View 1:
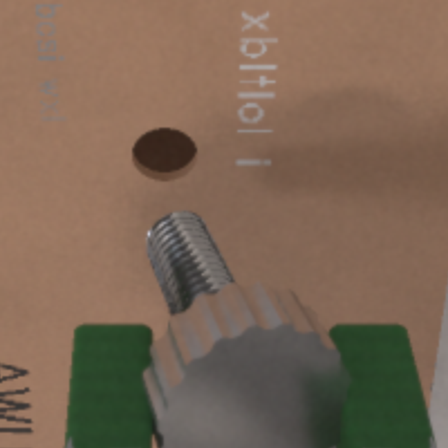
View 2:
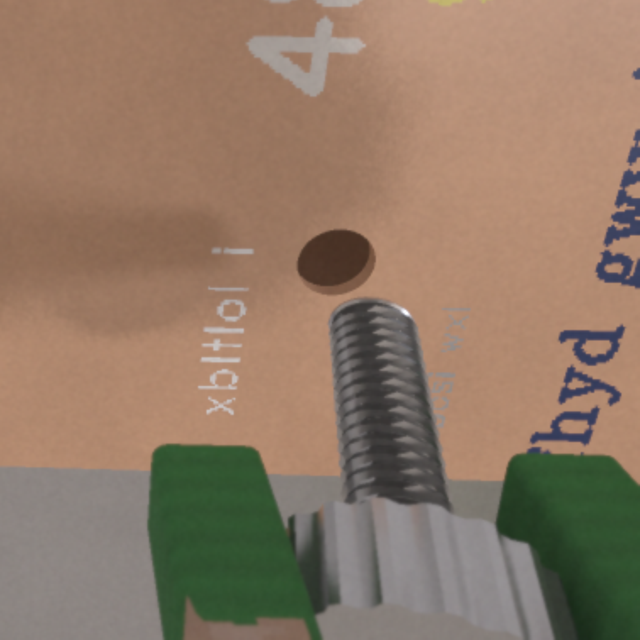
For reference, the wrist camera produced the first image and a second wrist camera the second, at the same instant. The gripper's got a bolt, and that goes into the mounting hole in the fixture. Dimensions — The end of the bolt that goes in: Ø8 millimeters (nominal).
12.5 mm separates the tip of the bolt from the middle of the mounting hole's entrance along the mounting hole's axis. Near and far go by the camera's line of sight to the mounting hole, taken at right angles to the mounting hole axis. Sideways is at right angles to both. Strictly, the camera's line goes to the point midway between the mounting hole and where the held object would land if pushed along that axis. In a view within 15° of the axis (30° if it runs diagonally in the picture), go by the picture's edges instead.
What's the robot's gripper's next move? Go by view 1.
Swing the bolt's tail end 14° left and 11° farther from the camera, pivoting on its leading end. Shift the bolt 1.3 mm left and 2.0 mm closer to the camera. Then push it straight in.
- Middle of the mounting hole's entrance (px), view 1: (164, 154)
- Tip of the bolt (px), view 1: (176, 238)
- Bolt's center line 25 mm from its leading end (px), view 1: (242, 384)
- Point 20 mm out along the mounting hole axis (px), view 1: (166, 274)
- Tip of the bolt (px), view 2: (371, 323)
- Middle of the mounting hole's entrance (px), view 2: (336, 262)
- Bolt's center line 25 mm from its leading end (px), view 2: (412, 616)
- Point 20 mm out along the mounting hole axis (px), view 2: (417, 400)
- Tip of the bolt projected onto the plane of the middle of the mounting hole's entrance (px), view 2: (326, 247)
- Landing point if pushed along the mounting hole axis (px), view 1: (174, 166)
